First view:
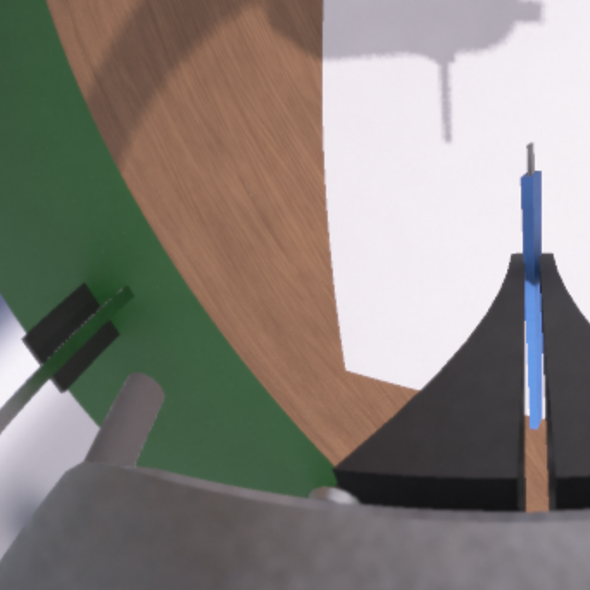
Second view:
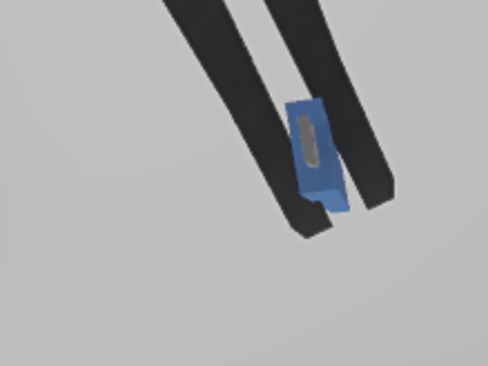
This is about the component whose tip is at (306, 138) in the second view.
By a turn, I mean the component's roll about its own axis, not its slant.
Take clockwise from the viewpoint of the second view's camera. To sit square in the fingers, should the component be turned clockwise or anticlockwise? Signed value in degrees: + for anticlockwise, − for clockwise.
17
